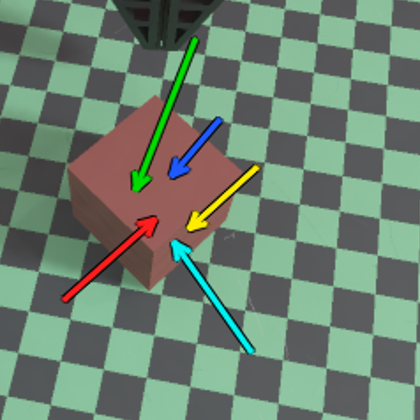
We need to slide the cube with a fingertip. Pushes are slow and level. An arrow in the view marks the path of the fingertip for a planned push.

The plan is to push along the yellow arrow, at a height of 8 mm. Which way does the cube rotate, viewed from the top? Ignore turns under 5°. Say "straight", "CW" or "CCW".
CW
